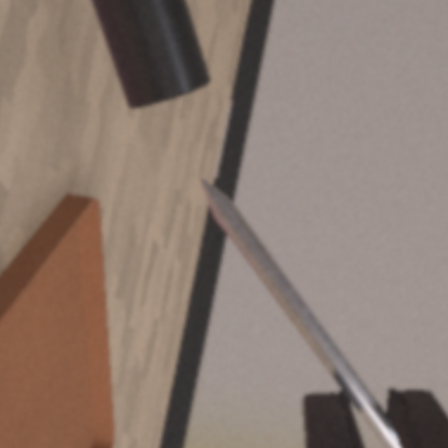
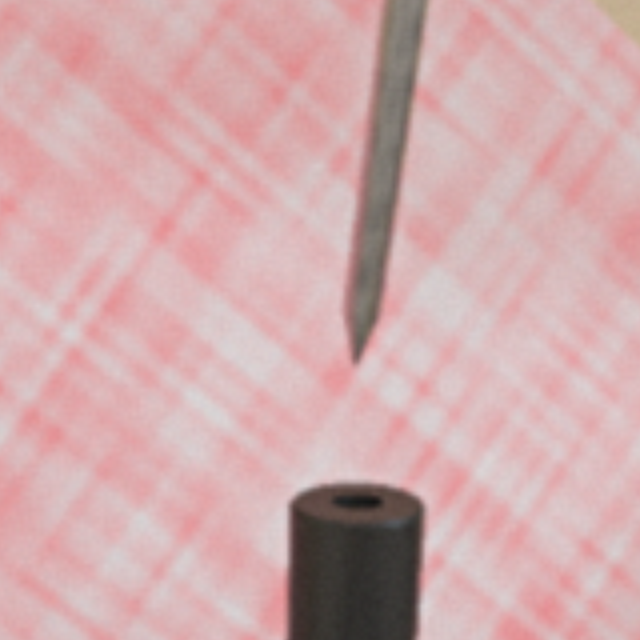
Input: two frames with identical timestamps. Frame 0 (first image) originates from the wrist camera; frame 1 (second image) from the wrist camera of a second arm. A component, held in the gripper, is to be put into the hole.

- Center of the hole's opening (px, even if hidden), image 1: (170, 96)
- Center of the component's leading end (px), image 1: (201, 179)
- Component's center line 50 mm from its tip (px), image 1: (388, 434)
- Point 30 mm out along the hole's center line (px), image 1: (235, 293)
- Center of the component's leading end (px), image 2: (354, 364)
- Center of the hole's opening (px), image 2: (357, 501)
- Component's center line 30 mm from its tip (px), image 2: (403, 16)
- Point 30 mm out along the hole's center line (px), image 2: (373, 148)
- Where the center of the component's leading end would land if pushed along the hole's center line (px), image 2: (349, 503)
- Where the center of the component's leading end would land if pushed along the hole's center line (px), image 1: (173, 94)
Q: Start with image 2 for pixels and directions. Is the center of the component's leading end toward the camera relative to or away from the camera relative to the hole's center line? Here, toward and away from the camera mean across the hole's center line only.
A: Toward
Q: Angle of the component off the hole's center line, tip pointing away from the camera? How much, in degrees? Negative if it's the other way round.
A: 18
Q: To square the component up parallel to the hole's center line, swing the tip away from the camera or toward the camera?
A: Toward
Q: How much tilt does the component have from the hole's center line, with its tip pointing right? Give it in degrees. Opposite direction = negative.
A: -5
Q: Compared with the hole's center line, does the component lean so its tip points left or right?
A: Left
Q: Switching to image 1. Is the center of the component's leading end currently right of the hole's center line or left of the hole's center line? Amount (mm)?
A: Right, 0.5 mm
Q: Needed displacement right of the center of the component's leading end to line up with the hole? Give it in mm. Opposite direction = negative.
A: -0.5
